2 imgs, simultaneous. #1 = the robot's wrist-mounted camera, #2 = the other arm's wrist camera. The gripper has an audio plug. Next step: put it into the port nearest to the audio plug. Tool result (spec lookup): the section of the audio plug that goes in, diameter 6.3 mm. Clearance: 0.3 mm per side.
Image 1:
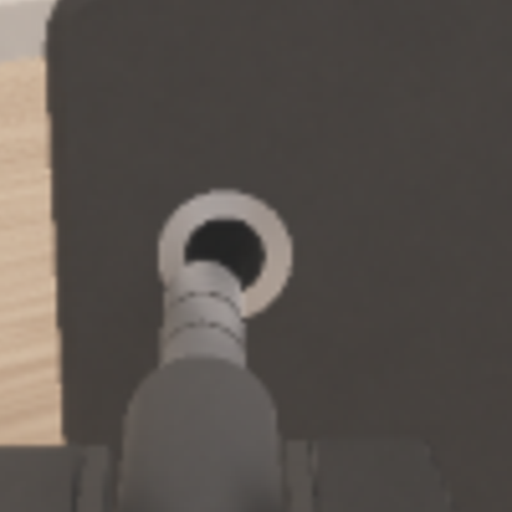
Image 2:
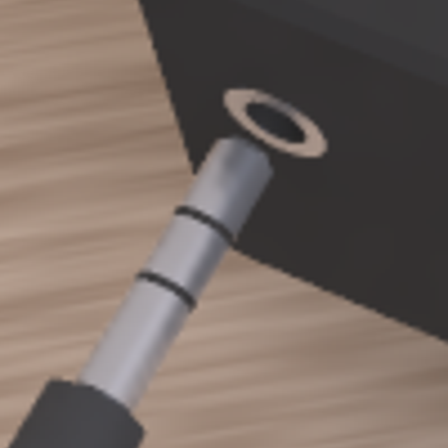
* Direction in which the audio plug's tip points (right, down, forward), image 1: [0.00, -0.31, 0.95]
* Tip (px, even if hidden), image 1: (203, 295)
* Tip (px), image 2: (248, 150)
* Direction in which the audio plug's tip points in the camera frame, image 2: [0.42, -0.81, 0.41]
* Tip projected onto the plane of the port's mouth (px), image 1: (203, 284)
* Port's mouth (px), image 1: (224, 256)
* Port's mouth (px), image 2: (275, 122)
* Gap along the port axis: 3 mm
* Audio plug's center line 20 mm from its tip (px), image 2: (149, 319)
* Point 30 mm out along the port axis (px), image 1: (226, 378)
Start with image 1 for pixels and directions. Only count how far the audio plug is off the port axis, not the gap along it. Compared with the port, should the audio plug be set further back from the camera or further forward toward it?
Further forward
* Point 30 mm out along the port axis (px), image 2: (123, 380)
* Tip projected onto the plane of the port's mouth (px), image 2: (262, 127)
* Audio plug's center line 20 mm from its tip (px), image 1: (202, 377)
